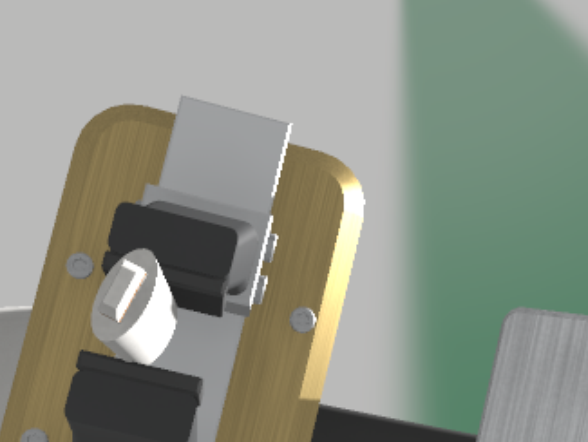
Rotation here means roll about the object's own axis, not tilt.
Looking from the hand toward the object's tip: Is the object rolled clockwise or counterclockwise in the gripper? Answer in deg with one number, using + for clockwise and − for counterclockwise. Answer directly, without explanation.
-14

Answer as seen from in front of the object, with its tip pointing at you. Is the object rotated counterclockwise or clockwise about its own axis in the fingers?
Clockwise

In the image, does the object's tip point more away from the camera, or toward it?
Toward

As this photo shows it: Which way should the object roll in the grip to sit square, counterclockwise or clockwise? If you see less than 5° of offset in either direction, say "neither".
Counterclockwise
